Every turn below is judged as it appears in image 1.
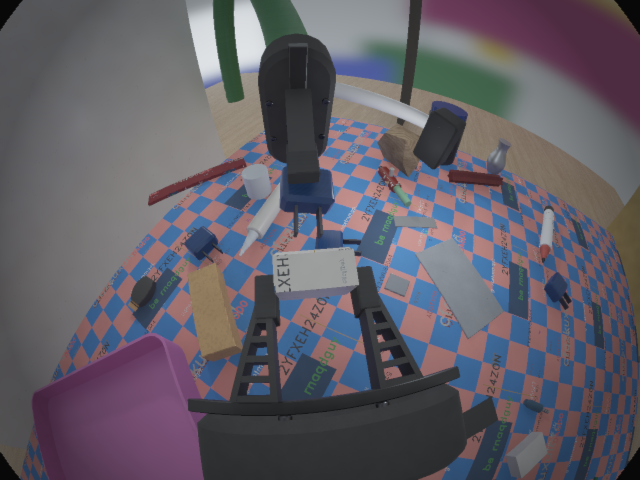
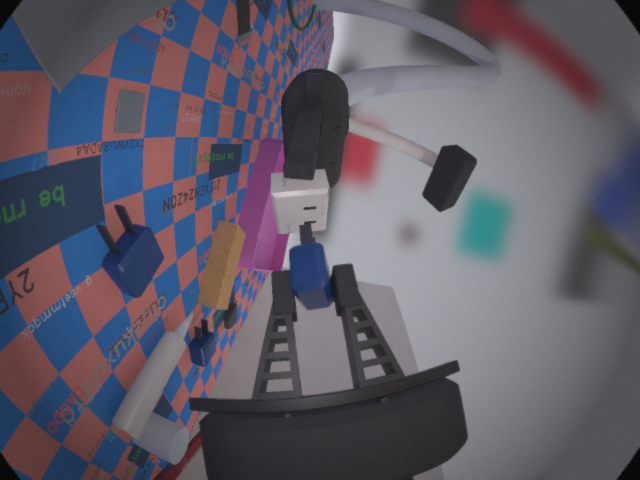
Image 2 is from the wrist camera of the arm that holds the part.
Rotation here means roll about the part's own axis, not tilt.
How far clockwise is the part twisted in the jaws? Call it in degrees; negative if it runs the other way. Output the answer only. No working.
11.0
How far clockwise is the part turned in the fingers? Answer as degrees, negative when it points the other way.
11.0
